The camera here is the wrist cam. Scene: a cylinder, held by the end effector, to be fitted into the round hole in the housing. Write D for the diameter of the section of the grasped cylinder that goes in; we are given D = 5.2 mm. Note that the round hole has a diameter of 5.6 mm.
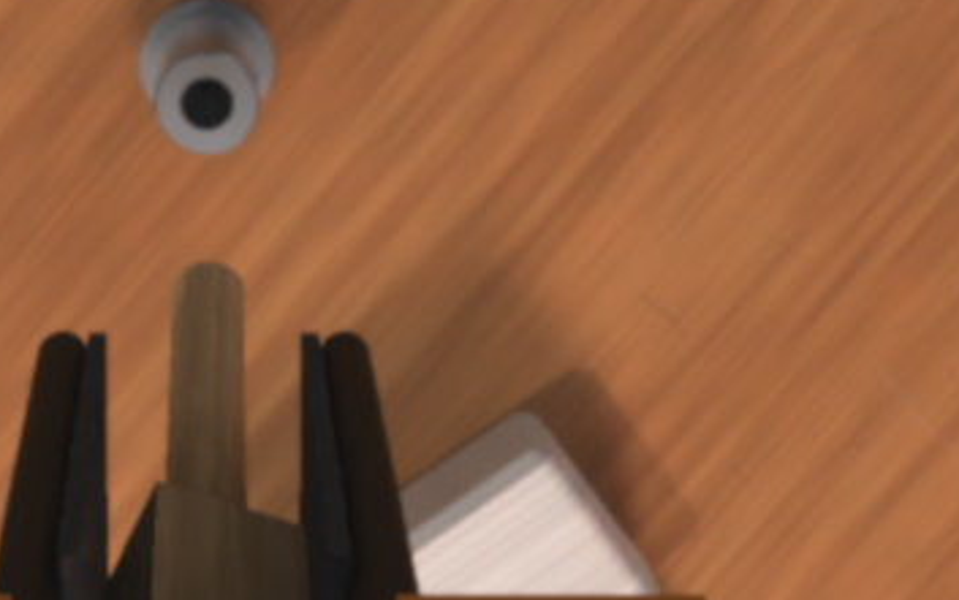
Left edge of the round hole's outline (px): (179, 103)
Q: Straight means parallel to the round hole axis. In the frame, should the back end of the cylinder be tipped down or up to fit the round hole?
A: up
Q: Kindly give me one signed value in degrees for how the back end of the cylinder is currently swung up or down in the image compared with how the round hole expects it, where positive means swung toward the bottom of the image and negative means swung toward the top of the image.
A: +19°
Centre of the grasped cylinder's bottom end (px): (208, 291)
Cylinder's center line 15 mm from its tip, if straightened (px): (209, 360)
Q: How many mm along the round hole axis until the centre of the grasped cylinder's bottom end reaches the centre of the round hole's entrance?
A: Unclear when looking along the axis: roughly 49 to 72 mm. A side view would settle it.
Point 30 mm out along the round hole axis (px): (207, 178)
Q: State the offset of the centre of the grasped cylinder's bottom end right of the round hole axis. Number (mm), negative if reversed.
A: 0.0
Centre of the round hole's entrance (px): (207, 103)
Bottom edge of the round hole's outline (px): (207, 130)
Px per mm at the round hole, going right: 9.7
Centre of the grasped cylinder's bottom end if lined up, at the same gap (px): (209, 290)
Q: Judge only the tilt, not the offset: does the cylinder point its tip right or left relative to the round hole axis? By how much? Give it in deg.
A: 1 degree right
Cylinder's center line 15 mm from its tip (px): (206, 425)
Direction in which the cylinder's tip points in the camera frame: [0.01, -0.43, 0.90]
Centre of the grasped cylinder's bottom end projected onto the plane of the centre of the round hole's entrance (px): (206, 104)
